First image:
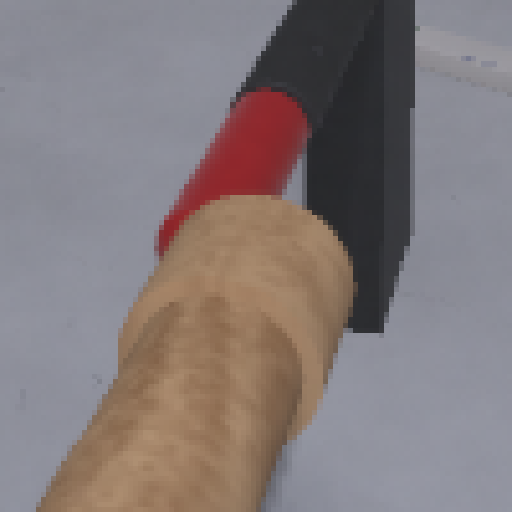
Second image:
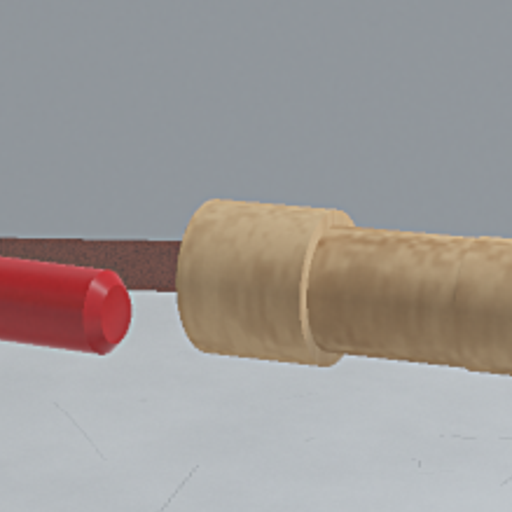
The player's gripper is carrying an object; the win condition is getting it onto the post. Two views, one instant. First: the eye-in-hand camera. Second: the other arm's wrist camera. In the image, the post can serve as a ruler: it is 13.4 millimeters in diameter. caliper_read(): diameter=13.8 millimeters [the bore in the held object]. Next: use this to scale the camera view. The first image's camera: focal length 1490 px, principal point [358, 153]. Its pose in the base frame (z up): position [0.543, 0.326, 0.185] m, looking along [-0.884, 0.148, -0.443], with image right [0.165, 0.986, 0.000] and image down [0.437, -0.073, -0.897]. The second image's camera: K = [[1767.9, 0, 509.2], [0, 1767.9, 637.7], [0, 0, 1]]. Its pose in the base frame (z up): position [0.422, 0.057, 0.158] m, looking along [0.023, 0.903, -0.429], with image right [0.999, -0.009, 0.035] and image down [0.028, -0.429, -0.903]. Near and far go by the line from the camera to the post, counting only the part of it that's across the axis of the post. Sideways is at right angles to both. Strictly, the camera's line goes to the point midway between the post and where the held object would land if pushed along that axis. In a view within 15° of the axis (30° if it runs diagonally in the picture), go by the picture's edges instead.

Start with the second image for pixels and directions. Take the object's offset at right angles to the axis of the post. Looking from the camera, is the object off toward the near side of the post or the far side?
Far side
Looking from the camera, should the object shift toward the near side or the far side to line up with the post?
Near side
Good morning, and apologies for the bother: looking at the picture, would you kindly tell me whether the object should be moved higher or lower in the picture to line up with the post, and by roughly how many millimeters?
Lower, by 7.8 mm
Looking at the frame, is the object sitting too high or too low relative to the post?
Too high
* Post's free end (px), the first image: [197, 259]
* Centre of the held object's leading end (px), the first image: [261, 278]
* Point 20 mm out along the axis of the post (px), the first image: [154, 339]
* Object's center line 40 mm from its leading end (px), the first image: [173, 467]
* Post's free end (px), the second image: [116, 314]
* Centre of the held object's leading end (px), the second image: [211, 276]
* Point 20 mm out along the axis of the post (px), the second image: [230, 329]
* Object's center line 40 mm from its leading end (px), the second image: [443, 300]
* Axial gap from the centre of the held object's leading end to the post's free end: 10.9 mm
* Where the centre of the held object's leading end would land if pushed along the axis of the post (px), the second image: [151, 269]
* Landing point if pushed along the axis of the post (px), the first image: [280, 237]
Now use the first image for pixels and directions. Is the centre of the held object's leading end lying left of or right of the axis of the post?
Right
